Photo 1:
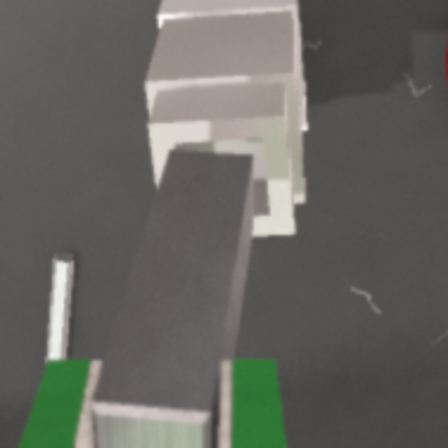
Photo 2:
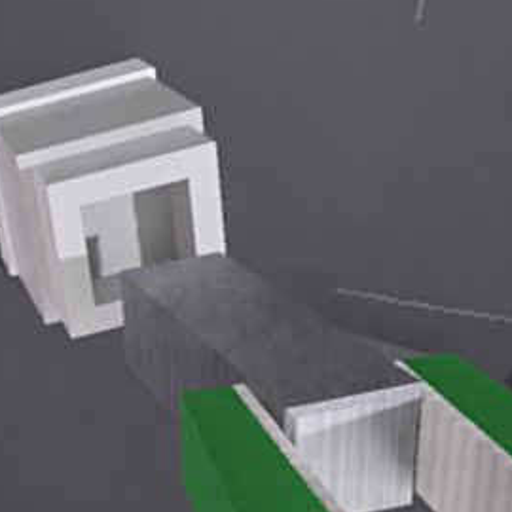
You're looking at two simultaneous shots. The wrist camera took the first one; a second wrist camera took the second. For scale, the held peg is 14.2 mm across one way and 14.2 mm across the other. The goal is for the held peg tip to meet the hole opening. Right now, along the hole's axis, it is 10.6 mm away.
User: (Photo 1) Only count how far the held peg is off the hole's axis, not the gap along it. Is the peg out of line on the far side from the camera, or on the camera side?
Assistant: On the camera side, 6 mm.
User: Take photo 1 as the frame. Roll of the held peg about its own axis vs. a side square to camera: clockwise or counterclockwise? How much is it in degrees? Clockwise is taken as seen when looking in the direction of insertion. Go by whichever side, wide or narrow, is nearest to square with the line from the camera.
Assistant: 11 deg counterclockwise
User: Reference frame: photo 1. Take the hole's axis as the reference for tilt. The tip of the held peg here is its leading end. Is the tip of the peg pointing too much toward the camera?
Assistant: Yes
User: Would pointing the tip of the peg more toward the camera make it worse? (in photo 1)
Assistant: Yes
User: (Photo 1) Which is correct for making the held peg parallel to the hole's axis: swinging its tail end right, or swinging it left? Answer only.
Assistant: Right
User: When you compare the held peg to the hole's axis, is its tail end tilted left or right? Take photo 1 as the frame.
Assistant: Left
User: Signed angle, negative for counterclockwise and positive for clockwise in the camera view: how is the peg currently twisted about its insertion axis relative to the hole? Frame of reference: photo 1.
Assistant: 5°
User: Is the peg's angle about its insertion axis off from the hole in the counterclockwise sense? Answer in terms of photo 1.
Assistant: No.
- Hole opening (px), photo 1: (222, 179)
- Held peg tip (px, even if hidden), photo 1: (212, 185)
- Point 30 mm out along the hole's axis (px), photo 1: (210, 297)
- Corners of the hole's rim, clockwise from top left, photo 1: (173, 143), (263, 138), (270, 215), (183, 220)
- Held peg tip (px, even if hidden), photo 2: (169, 306)
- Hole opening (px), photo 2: (140, 244)
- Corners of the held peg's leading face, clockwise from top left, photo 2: (124, 273), (211, 256), (212, 339), (128, 355)
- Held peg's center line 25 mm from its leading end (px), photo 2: (243, 368)
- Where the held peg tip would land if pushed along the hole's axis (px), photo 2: (148, 281)
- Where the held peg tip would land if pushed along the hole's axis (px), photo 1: (216, 149)
